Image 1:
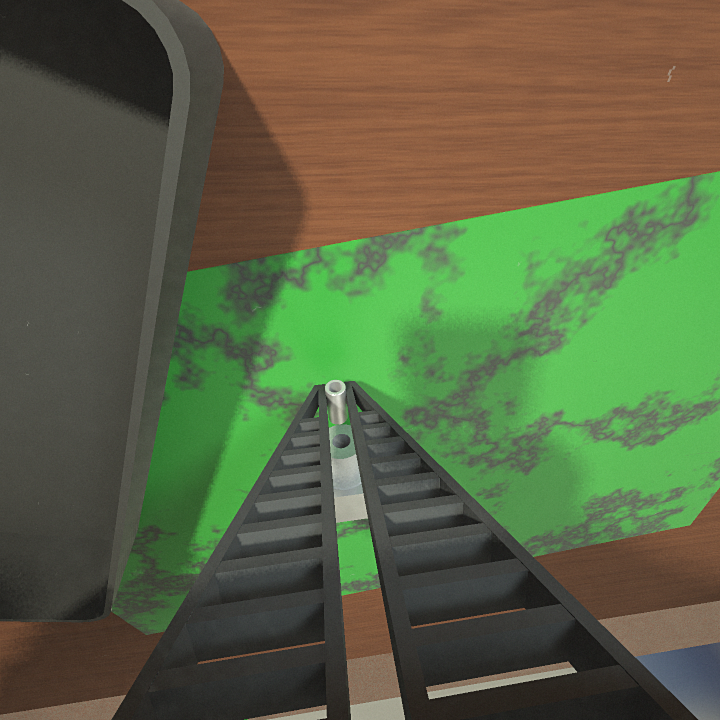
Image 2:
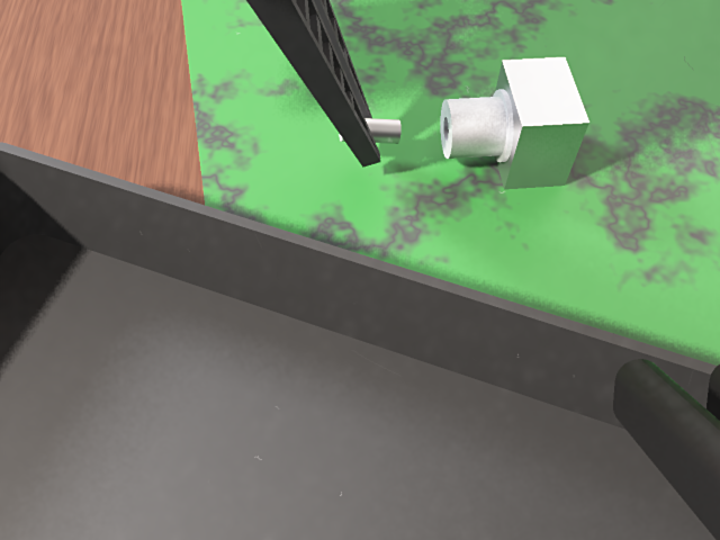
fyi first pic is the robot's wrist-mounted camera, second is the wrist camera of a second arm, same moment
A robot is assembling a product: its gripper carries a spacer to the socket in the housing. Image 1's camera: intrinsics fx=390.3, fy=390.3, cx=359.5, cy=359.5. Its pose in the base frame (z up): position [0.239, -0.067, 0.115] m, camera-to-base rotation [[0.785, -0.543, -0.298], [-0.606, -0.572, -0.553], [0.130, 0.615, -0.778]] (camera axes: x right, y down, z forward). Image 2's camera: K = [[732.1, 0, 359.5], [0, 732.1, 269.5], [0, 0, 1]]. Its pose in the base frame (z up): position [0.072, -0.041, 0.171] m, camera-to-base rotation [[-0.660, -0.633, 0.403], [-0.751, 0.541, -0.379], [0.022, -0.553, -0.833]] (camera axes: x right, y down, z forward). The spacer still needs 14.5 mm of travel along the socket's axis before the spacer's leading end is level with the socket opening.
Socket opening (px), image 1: [341, 440]
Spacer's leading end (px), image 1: [338, 416]
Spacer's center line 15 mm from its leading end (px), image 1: [335, 391]
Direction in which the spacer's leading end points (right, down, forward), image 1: [0.02, 0.69, 0.72]
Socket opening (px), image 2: [446, 129]
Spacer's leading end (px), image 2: [398, 131]
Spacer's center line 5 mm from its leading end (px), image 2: [381, 131]
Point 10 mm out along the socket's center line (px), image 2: [412, 131]
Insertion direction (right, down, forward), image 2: [0.99, -0.07, 0.07]
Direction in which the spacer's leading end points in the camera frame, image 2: [0.98, 0.00, 0.19]
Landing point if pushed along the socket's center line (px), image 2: [446, 128]
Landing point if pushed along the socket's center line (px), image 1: [340, 442]
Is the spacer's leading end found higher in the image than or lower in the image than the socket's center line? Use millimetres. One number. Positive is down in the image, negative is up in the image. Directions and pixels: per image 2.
0
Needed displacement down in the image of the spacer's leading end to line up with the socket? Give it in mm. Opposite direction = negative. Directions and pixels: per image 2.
0
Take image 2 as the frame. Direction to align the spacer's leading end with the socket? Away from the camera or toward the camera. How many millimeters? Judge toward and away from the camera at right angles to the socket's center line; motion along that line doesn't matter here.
Away, 1 mm
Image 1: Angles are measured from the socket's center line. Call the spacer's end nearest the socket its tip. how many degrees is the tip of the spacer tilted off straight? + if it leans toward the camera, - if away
-8°
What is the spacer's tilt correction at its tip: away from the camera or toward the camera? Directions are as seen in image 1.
The tip needs 8° toward the camera.
